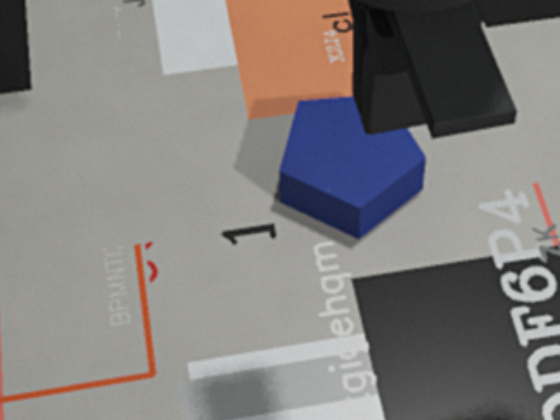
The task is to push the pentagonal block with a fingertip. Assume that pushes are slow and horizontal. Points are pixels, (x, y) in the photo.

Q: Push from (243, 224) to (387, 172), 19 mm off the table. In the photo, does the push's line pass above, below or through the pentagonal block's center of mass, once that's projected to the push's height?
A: Below it

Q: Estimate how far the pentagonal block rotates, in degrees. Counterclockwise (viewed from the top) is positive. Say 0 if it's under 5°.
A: 41
